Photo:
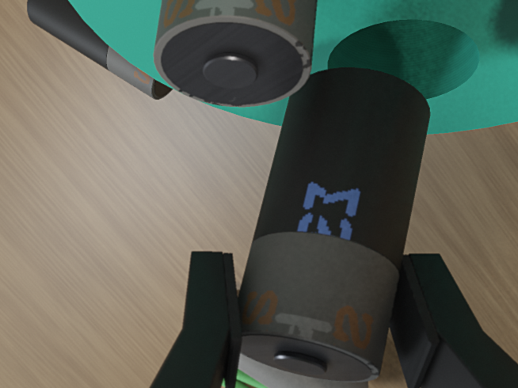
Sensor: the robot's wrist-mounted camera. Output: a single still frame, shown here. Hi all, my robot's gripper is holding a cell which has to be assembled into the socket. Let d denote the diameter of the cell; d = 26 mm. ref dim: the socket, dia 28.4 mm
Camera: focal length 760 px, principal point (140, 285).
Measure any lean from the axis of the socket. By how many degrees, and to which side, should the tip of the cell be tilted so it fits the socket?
8° to the left

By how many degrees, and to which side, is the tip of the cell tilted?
8° to the right

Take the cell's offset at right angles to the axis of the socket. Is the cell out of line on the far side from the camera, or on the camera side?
On the camera side, 5.8 mm.

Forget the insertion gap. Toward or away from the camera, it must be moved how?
Away from the camera

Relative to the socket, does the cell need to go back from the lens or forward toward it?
Back from the lens, 5.8 mm.

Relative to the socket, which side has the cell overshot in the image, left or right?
Left

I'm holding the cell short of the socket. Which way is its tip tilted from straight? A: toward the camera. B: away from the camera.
B

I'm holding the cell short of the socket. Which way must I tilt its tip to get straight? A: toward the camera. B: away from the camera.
A
